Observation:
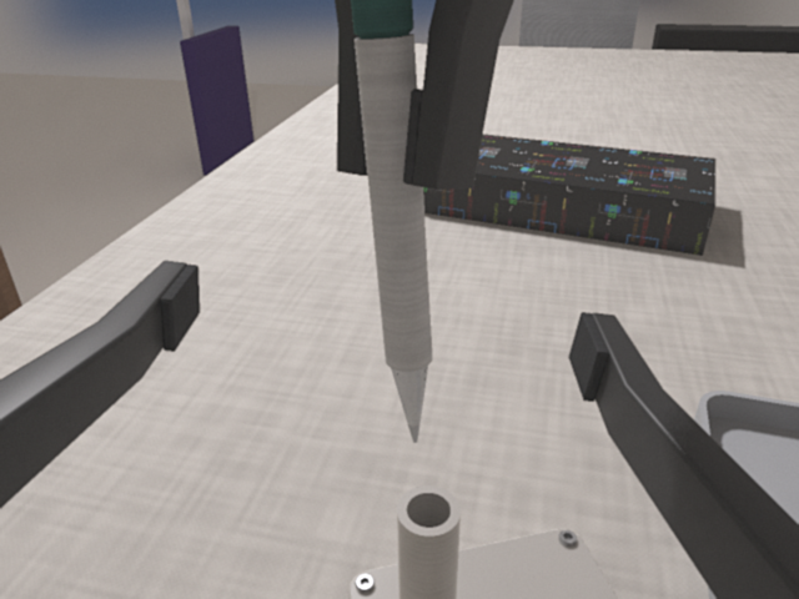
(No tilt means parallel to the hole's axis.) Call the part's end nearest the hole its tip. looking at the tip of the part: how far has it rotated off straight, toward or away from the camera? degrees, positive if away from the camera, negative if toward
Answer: -5°
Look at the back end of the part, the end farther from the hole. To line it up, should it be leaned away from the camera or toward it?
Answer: Toward it
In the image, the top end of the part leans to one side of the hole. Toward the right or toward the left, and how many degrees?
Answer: Toward the left, 3°
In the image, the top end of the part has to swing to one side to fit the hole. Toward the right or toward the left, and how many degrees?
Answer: Toward the right, 3°
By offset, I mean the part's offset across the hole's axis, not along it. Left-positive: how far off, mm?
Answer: 3.2 mm
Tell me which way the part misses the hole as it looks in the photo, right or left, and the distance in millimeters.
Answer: Left, 3.2 millimeters
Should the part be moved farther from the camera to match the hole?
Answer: No
